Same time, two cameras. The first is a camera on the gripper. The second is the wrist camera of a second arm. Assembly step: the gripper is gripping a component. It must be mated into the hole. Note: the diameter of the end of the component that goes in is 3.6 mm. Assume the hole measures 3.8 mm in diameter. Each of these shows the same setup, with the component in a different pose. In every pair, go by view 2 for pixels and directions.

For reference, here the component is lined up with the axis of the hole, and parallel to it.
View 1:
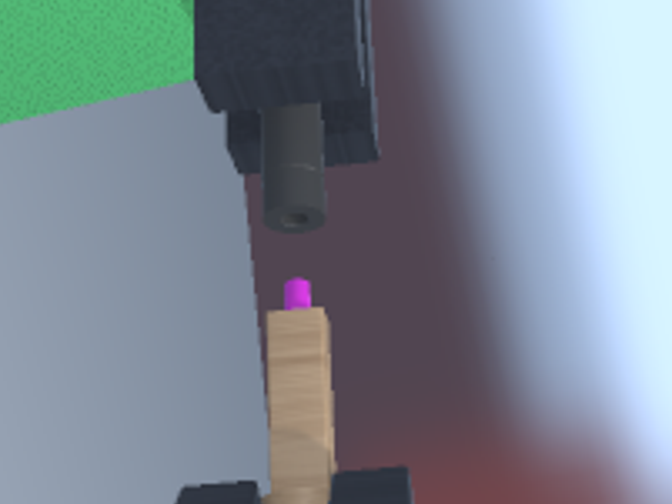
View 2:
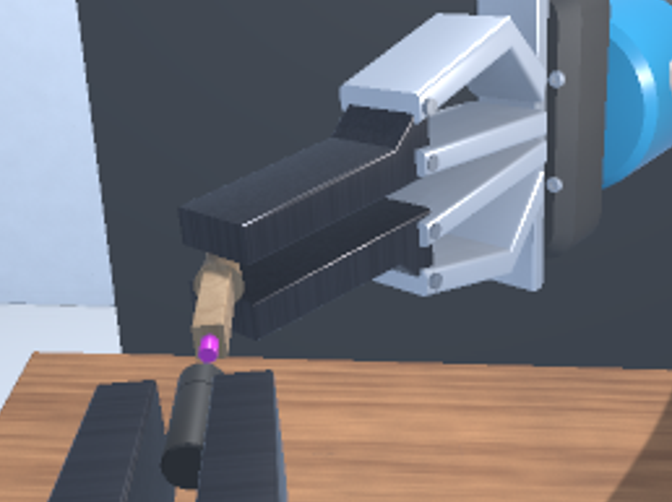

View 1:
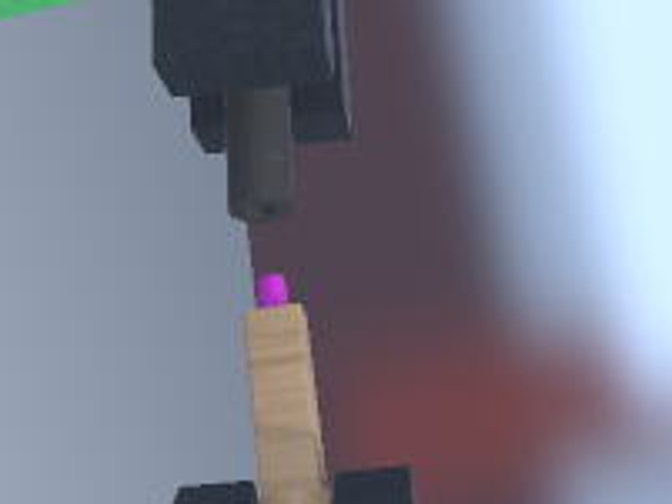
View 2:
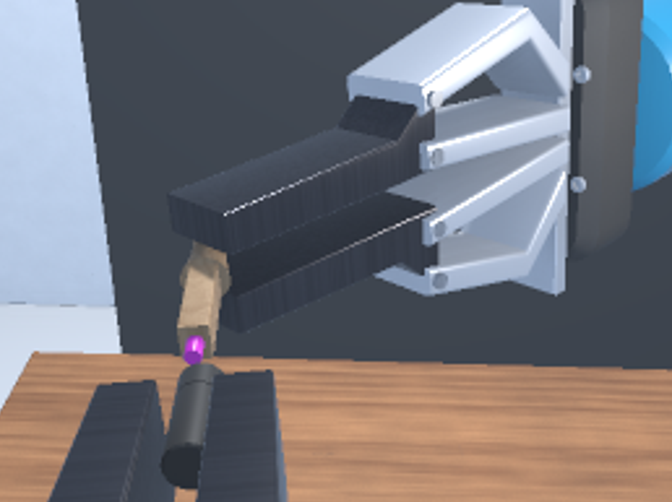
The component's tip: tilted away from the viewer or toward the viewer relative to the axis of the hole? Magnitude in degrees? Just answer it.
Away, 3°
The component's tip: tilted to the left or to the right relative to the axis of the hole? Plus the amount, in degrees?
Right, 1°
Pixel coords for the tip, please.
[192, 357]
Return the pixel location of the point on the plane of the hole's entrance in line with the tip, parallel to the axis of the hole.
[188, 383]

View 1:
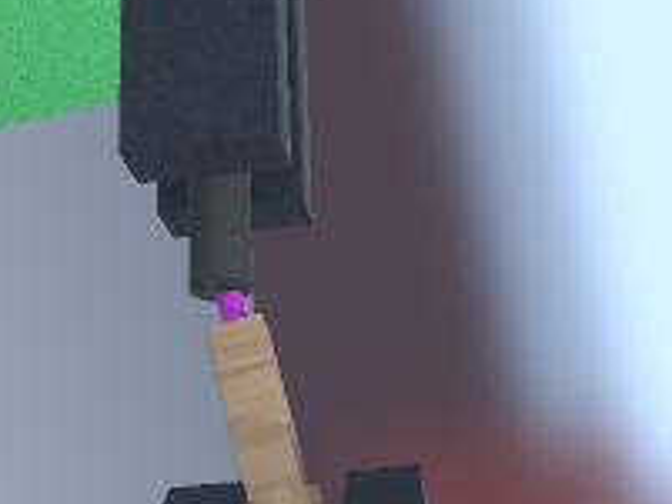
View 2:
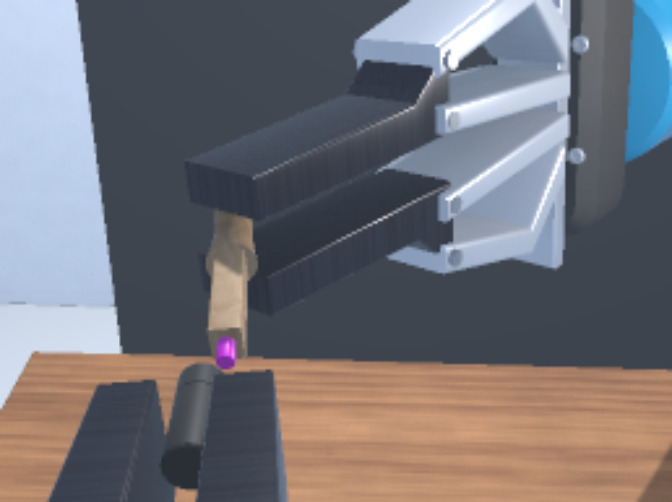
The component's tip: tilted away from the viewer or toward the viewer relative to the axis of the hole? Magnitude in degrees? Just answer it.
Away, 12°
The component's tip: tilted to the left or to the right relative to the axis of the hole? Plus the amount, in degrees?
Right, 3°
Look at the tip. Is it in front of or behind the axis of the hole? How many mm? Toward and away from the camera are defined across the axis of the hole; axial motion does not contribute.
In front, 3 mm
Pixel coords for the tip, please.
[225, 362]
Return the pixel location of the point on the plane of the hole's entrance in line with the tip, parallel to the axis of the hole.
[224, 371]

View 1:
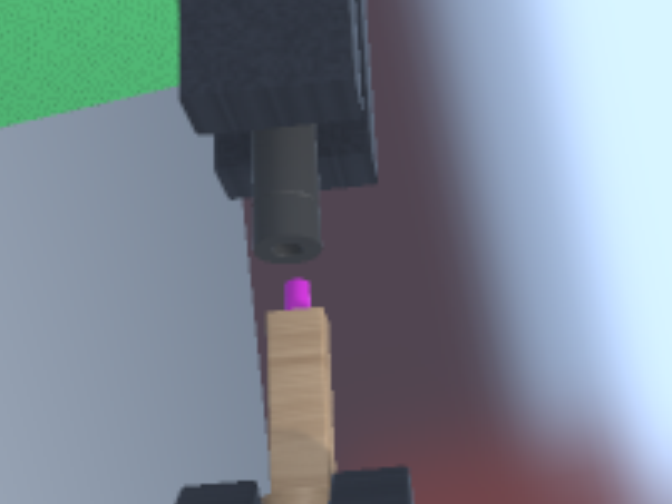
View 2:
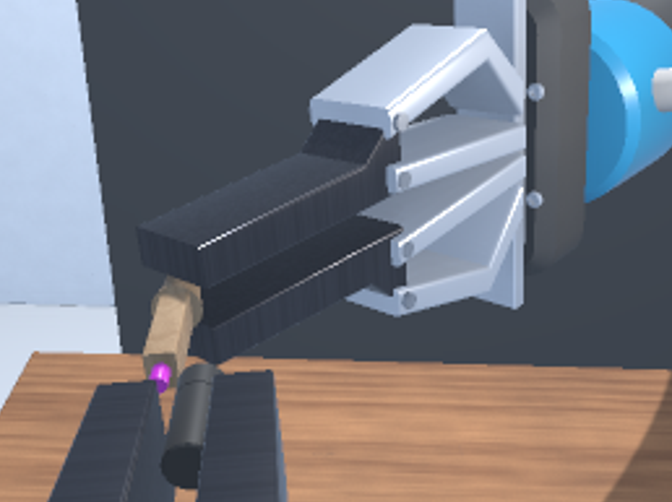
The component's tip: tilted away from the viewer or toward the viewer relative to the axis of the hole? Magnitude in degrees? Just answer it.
0°
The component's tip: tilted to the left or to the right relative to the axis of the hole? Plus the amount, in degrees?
0°
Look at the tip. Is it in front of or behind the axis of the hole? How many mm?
Behind, 3 mm
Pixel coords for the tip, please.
[157, 385]
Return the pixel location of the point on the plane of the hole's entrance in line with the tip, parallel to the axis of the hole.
[156, 389]
